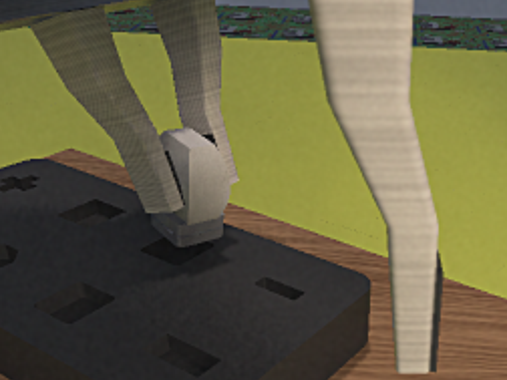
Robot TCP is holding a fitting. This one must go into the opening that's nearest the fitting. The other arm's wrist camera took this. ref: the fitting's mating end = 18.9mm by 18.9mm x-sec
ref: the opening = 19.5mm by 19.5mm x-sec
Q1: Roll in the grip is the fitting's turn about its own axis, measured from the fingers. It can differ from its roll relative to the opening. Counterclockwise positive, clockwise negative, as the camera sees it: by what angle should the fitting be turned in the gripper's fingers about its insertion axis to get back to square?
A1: 14°

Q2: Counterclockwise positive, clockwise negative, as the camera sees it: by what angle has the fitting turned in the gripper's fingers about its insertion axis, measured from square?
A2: -14°

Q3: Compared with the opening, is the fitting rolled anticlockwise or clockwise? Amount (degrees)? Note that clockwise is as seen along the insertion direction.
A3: 13 degrees clockwise

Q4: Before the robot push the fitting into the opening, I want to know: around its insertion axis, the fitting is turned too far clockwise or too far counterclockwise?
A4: Too far clockwise

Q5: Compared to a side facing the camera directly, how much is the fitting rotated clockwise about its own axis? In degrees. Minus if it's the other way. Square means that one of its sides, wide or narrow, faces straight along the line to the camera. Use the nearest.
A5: -32

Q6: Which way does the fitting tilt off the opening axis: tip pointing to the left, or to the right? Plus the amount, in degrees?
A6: 7 degrees left

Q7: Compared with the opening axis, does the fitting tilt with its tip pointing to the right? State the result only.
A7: no

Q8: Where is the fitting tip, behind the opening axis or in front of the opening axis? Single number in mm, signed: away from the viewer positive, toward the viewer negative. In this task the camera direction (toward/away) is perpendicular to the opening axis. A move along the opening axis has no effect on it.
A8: 1.2

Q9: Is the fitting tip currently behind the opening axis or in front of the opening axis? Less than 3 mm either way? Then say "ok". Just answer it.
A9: ok

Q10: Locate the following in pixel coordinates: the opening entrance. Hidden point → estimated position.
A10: (177, 247)

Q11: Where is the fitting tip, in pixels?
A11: (187, 231)

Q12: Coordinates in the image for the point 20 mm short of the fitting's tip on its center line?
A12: (188, 180)

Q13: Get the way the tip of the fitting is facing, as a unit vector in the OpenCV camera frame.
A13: [-0.17, 0.79, 0.59]

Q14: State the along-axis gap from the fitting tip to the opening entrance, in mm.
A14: 5.6

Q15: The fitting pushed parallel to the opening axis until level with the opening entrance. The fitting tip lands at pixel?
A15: (189, 245)
